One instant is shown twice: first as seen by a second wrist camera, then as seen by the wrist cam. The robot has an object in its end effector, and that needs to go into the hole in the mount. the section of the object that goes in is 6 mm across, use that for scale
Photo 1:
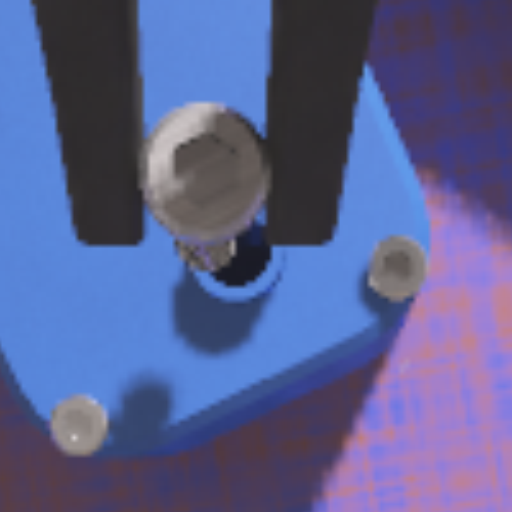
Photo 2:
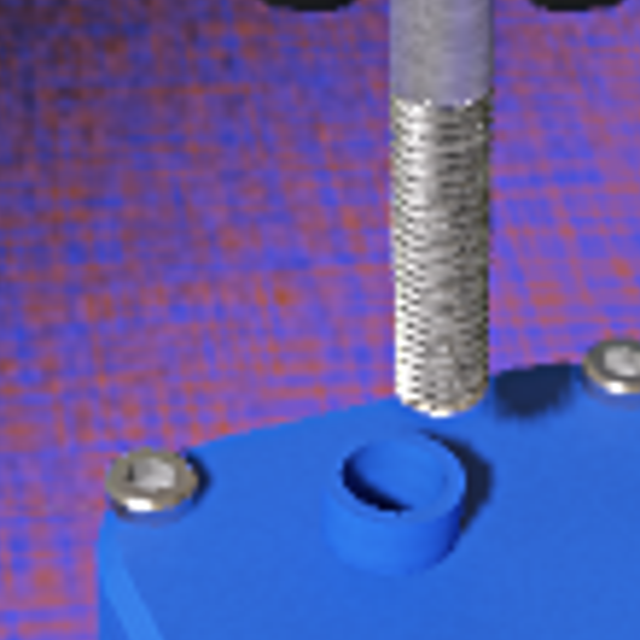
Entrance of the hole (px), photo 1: (236, 251)
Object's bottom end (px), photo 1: (204, 240)
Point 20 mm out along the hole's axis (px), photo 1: (220, 224)
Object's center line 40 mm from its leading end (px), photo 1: (204, 172)
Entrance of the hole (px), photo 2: (394, 476)
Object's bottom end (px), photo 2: (442, 387)
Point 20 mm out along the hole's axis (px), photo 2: (418, 218)
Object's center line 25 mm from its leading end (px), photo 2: (442, 28)
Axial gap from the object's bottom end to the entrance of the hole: 7.7 mm
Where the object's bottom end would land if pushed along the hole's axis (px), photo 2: (431, 480)
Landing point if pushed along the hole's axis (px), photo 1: (211, 249)
